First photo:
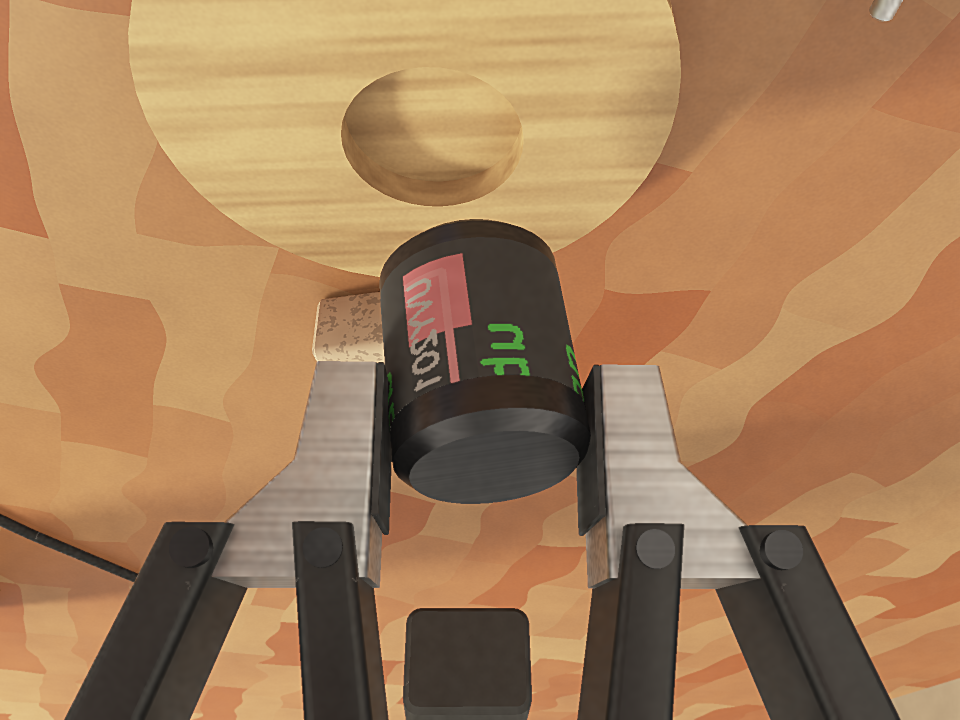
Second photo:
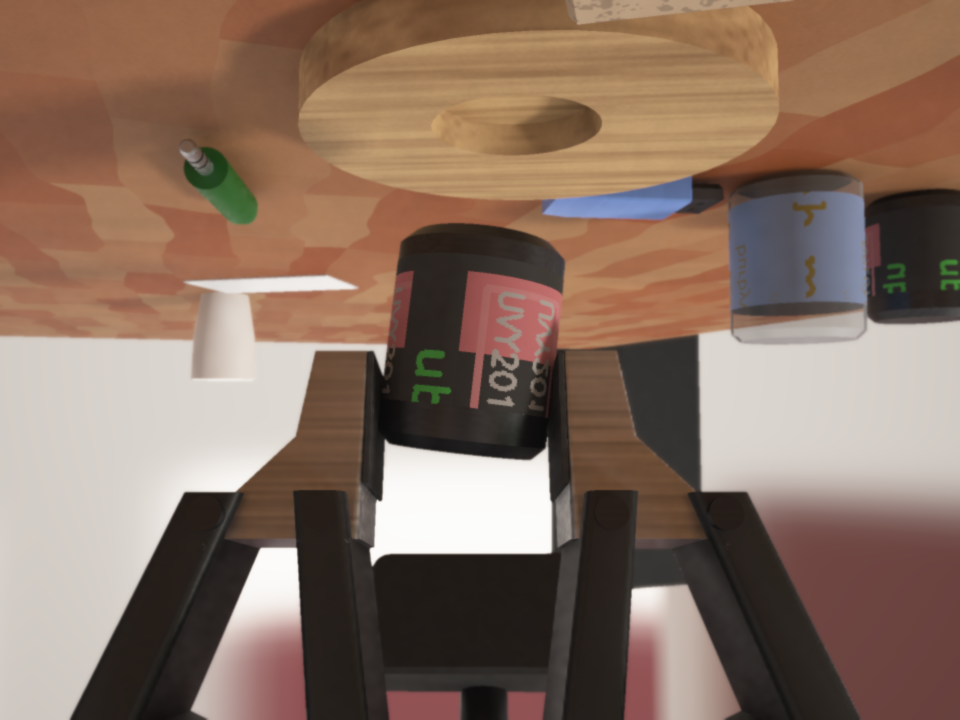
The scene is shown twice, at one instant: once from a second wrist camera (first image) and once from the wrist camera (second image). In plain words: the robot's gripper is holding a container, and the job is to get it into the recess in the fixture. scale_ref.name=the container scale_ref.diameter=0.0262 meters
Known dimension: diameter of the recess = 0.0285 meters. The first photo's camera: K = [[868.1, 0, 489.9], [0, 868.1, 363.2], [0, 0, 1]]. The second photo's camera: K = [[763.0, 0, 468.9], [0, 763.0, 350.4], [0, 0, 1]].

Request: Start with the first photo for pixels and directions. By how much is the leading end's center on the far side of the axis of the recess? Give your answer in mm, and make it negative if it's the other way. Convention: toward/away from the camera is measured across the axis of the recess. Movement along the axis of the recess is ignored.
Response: 5.5

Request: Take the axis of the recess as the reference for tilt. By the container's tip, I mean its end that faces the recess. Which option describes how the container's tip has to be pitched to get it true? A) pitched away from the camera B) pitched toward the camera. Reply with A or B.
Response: A

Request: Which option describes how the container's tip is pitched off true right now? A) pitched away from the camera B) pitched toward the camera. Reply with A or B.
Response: B

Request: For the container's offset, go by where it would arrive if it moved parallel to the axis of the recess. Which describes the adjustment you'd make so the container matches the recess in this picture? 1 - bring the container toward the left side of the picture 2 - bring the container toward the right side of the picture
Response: 1

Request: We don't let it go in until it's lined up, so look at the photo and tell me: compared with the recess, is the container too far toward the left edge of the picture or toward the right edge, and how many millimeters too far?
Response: Toward the right edge, 5.6 mm

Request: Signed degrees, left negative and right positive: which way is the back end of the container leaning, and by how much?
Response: +7°

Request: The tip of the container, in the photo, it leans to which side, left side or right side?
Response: left
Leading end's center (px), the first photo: (466, 268)
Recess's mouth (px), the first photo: (432, 142)
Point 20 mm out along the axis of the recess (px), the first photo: (429, 239)
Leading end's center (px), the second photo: (483, 243)
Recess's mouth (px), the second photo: (516, 128)
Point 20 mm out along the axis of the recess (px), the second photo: (516, 246)
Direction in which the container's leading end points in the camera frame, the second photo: [0.11, -0.99, 0.10]
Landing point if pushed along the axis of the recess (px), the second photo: (483, 115)
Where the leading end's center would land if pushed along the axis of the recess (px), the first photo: (467, 169)
